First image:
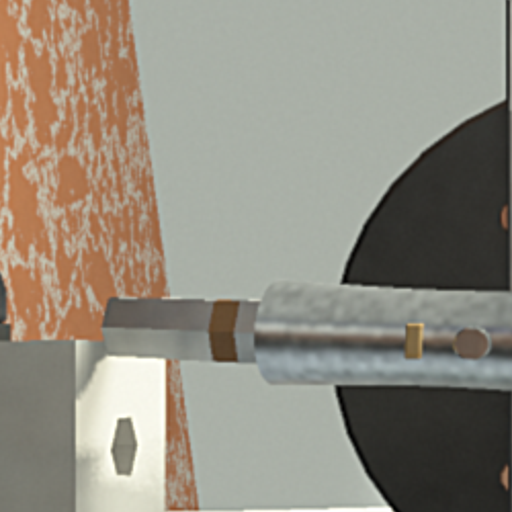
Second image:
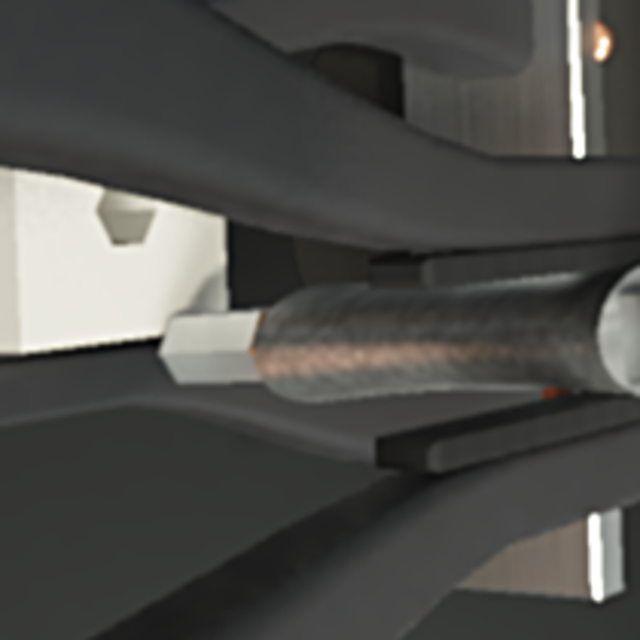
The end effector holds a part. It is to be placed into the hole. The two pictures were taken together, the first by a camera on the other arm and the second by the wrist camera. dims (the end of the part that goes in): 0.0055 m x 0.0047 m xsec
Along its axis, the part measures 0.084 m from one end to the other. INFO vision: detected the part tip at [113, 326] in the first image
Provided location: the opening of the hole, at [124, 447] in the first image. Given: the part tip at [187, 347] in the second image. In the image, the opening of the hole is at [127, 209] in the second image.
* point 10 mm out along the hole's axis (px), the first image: [239, 452]
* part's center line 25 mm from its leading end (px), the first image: [441, 338]
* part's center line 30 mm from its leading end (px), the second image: [524, 332]
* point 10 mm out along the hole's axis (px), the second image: [233, 205]
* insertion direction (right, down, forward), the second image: [-0.88, 0.04, 0.46]
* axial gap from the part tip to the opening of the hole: 1 mm
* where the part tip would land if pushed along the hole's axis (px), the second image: [178, 347]
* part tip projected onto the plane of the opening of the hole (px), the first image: [103, 326]
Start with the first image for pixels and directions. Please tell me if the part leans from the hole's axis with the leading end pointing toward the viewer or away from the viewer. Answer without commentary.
toward
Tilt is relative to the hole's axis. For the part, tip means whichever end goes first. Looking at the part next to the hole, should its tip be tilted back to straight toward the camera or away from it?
Its tip should be tilted back away from the camera.
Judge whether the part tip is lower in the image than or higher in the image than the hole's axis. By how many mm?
higher, 10 mm
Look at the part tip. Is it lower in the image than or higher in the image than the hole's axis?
higher
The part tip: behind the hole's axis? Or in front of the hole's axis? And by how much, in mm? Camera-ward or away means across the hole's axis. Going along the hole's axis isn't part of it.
in front, 5 mm
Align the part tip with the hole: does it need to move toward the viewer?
no
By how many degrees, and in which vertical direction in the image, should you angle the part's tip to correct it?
2° down
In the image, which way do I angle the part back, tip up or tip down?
Tip down
